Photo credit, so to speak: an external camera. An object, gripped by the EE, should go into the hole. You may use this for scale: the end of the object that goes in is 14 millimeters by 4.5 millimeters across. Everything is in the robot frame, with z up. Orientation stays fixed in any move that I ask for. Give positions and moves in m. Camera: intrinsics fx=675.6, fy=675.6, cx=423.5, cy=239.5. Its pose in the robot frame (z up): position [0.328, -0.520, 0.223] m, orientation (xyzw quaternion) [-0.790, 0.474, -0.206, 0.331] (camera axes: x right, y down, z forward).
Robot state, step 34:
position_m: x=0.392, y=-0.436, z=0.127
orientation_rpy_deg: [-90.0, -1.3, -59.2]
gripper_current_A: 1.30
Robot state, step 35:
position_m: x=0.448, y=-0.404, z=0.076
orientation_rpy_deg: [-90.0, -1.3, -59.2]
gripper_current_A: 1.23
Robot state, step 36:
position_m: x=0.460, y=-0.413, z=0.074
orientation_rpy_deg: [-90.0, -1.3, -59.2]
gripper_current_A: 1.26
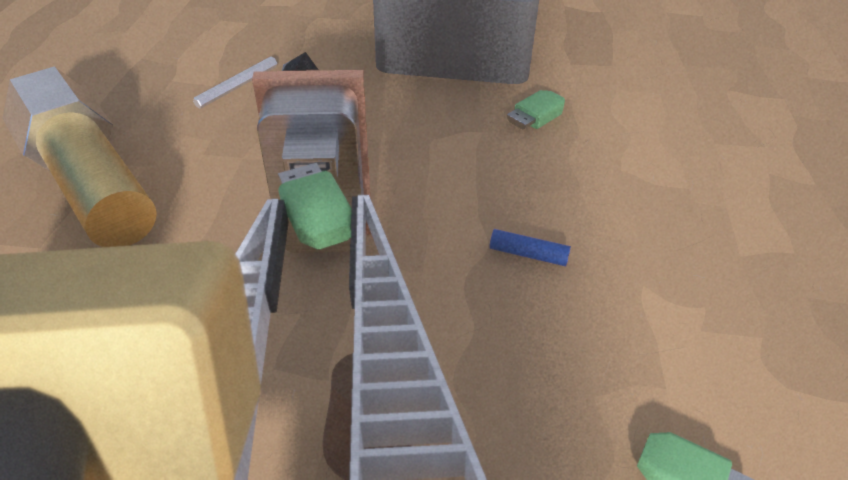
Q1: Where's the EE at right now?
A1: x=0.460, y=-0.413, z=0.074
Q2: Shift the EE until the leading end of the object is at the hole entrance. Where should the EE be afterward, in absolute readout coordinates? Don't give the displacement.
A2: x=0.467, y=-0.413, z=0.071
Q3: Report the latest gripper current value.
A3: 1.26 A
